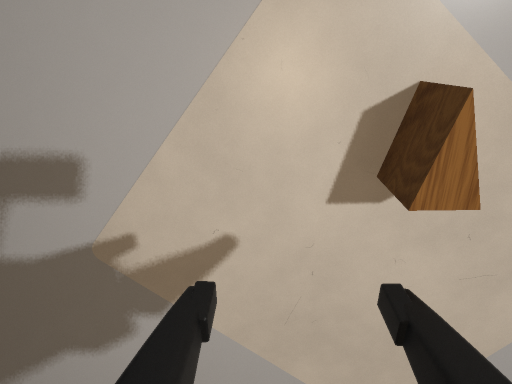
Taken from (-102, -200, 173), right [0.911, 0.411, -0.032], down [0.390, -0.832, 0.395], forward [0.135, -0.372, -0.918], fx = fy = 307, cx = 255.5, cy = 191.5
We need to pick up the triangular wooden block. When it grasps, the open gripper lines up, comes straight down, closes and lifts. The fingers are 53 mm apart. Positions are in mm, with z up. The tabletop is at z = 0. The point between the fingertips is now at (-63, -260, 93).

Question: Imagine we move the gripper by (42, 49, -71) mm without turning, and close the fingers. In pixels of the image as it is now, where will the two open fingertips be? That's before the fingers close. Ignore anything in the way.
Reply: (350, 153) and (458, 152)

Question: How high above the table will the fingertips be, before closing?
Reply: 21 mm

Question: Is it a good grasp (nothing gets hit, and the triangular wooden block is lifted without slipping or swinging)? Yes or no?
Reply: Yes
